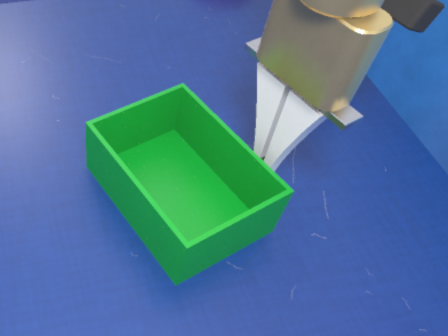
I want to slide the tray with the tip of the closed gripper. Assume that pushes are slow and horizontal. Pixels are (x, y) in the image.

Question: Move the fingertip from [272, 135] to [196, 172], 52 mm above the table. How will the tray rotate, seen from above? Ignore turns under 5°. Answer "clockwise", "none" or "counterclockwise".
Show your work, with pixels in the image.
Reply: In the image, it goes mostly left.
The center of mass is at [178, 182]. Projected to the push's height, it's at [183, 159].
The push's line passes below the center of mass.
Pushing left, below the center of mass, turns it clockwise.
Answer: clockwise
